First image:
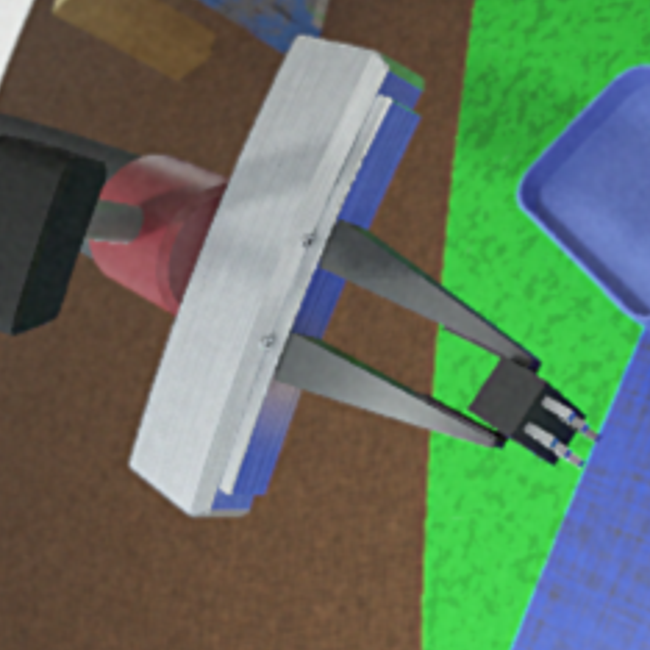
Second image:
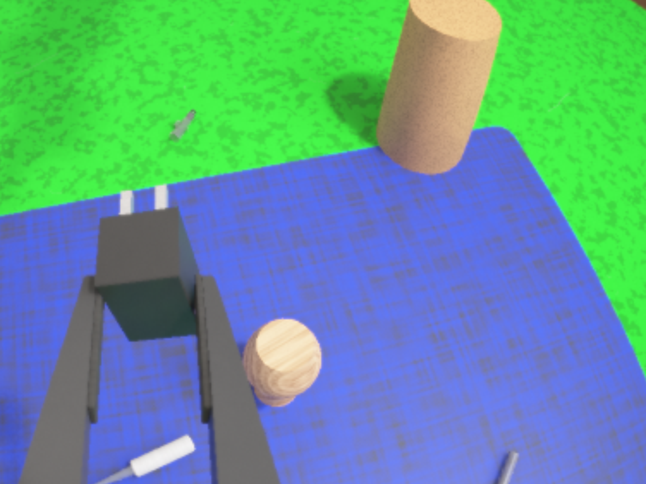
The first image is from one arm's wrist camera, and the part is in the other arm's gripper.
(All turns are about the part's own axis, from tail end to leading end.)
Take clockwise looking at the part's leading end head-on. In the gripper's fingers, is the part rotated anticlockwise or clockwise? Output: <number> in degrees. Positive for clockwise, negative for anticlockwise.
14
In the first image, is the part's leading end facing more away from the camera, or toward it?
Toward
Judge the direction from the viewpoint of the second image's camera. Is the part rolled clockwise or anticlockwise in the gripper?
Anticlockwise
